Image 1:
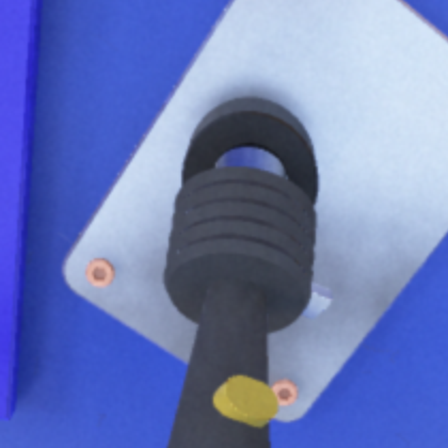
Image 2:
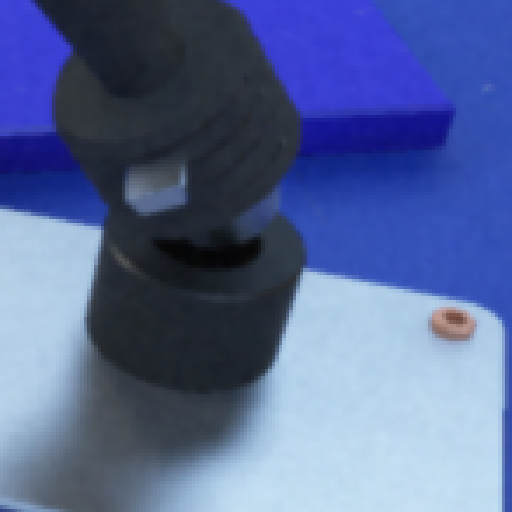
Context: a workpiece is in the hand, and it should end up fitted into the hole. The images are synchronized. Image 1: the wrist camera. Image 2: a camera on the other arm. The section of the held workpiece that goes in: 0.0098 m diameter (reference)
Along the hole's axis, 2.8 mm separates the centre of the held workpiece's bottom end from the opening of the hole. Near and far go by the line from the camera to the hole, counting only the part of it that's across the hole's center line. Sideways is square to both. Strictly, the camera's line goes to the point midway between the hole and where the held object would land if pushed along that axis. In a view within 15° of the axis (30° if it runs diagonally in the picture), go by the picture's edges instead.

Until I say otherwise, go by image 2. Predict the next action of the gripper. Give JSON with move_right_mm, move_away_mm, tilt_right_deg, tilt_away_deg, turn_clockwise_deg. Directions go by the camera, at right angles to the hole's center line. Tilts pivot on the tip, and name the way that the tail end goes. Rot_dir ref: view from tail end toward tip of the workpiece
{"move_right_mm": -1.8, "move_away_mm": -1.2, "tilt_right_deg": 30, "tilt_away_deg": 19, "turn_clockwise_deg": 0}
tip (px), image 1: [250, 172]
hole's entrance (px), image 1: [250, 183]
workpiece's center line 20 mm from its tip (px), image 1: [237, 291]
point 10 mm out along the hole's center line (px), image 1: [249, 200]
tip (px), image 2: [231, 209]
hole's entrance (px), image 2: [205, 236]
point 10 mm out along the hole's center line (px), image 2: [227, 149]
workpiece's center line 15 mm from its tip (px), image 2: [169, 107]
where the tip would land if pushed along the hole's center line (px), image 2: [225, 233]
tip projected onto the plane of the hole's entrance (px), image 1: [251, 167]
